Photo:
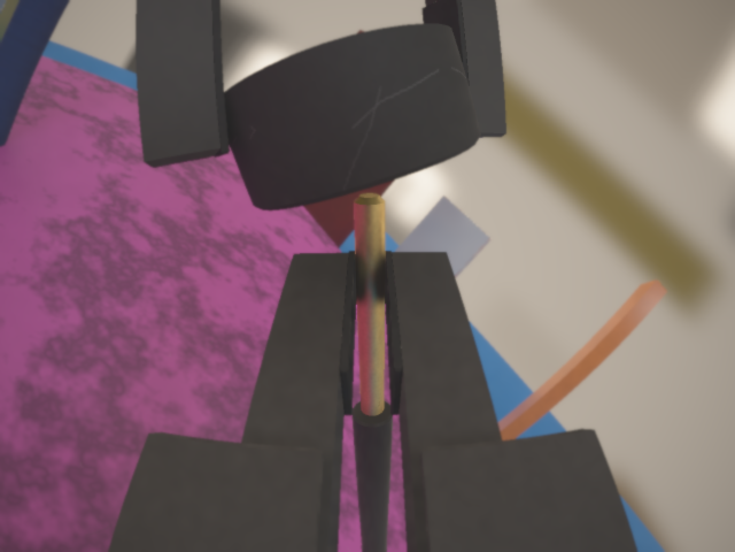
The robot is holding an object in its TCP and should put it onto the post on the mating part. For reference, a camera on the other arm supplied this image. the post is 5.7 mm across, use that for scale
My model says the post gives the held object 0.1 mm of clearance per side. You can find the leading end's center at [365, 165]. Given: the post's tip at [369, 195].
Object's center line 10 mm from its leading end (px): [348, 111]
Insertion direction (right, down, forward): [0.02, 0.90, 0.43]
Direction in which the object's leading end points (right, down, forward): [0.30, 0.86, 0.42]
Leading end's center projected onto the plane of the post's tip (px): [366, 196]
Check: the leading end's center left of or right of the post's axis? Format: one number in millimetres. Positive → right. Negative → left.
-0.5
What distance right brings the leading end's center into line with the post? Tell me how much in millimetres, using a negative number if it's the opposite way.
0.5
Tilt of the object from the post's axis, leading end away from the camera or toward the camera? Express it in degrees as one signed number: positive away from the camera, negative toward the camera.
1
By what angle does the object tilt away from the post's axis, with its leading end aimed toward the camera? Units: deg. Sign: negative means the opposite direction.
-1
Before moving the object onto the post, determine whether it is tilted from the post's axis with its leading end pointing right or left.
Right
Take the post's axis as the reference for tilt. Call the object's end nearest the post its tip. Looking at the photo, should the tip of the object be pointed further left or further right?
It should be pointed further left.
